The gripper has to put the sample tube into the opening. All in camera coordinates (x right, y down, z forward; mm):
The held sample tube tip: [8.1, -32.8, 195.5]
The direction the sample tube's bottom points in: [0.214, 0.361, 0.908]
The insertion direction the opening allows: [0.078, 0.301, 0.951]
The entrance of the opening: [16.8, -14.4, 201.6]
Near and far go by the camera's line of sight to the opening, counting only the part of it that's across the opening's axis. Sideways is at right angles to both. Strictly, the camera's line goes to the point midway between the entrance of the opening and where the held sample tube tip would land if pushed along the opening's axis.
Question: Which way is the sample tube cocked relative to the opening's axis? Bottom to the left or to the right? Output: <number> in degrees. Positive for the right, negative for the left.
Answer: +8
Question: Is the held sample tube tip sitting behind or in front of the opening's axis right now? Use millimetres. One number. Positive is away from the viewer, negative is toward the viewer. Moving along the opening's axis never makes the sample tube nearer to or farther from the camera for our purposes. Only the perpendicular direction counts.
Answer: +16
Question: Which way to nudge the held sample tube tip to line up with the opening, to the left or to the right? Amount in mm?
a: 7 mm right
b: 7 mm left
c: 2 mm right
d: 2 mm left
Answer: a
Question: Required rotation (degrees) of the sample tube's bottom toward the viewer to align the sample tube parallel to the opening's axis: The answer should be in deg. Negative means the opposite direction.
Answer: -4
